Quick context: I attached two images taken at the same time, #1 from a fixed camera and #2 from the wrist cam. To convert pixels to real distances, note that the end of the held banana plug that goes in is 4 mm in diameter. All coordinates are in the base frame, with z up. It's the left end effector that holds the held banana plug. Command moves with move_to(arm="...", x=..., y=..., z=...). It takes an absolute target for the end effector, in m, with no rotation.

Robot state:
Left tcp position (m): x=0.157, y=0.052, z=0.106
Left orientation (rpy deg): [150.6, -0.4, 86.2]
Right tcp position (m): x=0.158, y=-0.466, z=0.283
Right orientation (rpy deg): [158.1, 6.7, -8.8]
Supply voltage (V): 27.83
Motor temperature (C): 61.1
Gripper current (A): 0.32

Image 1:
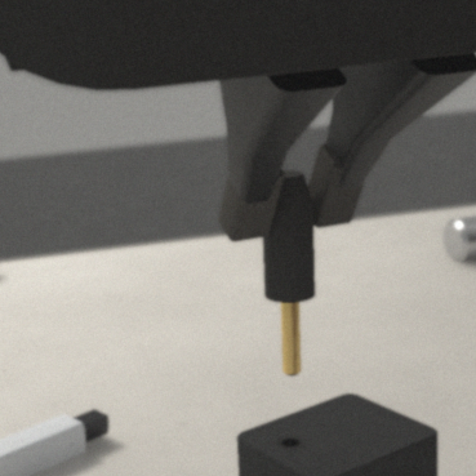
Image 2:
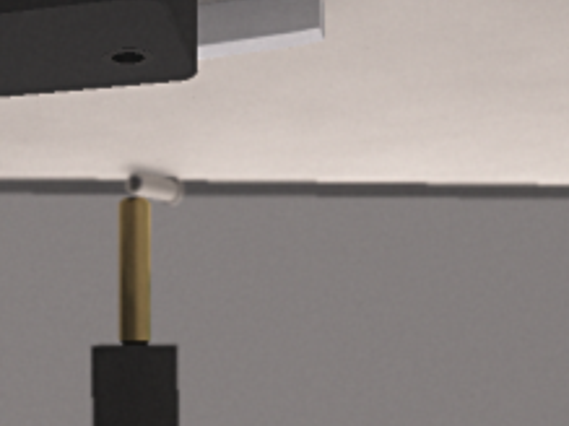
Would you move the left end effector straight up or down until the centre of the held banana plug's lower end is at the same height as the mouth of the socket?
move_to(arm="left", x=0.157, y=0.052, z=0.088)
